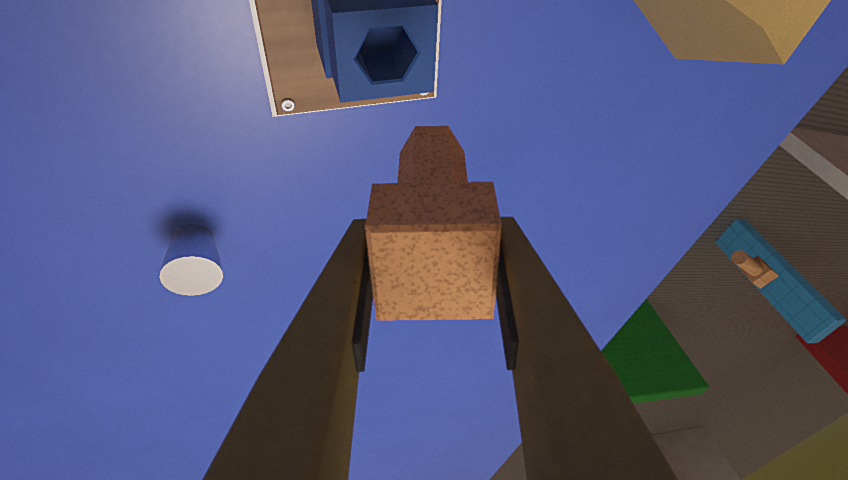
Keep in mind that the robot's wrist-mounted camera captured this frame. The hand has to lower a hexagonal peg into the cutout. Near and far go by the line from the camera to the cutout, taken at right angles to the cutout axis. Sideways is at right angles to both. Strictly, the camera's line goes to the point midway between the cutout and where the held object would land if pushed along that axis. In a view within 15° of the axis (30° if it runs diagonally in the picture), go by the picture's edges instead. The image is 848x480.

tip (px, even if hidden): (432, 150)
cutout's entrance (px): (387, 55)
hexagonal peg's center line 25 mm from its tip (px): (432, 199)
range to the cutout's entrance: 18.1 cm
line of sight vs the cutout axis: 29 degrees
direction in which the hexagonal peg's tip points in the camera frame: [0.00, -0.61, 0.79]
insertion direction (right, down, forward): [-0.27, -0.70, 0.67]
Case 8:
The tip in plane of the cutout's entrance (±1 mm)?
no
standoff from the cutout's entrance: 45 mm
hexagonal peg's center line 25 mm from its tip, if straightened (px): (460, 208)
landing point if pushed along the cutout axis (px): (395, 72)
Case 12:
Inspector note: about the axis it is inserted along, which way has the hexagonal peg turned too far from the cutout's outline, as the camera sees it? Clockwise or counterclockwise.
counterclockwise
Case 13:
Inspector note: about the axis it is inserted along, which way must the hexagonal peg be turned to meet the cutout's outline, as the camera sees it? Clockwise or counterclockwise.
clockwise
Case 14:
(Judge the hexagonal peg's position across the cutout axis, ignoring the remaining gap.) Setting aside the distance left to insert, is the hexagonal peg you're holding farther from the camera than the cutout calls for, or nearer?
Farther
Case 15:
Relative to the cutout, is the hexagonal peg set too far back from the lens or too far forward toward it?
Too far back from the lens, 7 mm.
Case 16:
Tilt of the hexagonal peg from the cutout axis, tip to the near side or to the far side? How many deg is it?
far side, 14 degrees
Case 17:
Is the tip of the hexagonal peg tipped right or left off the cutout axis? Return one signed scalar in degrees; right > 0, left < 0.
11
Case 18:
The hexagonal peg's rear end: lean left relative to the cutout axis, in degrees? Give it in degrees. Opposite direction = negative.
11
